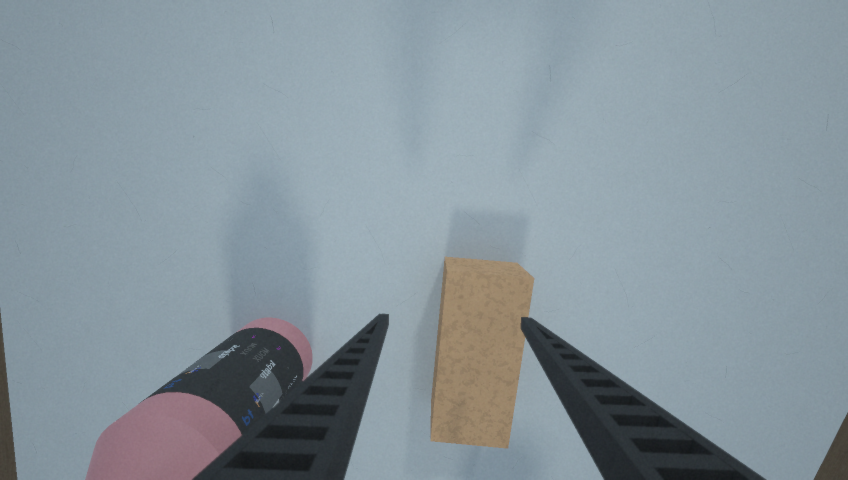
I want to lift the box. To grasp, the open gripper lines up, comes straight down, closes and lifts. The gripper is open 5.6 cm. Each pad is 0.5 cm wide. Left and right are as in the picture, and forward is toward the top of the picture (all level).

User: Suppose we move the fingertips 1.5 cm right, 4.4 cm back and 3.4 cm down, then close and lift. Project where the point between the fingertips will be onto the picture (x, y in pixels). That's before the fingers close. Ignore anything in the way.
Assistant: (475, 367)

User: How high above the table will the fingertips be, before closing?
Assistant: 3.7 cm

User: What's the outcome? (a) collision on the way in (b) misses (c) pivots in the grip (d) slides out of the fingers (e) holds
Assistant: b
